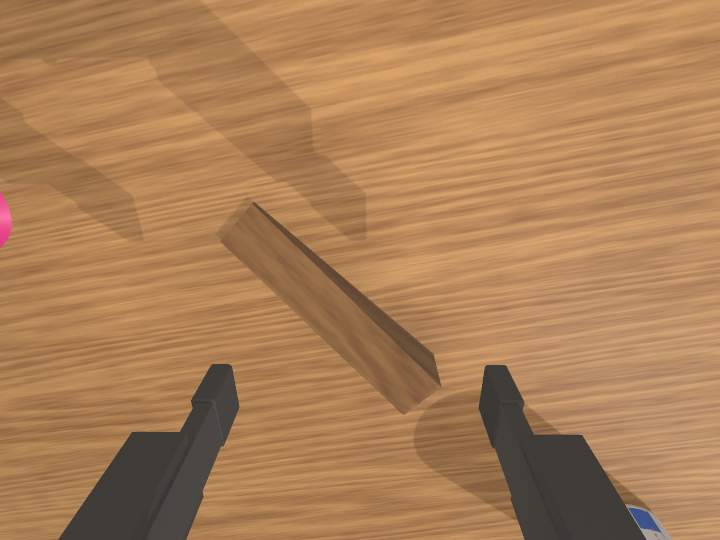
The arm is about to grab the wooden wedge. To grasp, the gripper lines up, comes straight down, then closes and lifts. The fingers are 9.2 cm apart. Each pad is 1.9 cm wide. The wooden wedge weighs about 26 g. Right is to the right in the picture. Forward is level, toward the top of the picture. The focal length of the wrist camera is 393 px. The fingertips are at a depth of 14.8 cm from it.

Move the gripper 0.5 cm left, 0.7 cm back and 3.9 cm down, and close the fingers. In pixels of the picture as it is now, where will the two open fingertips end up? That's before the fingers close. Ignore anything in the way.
[252, 340] and [446, 340]

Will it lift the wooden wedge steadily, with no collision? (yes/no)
no
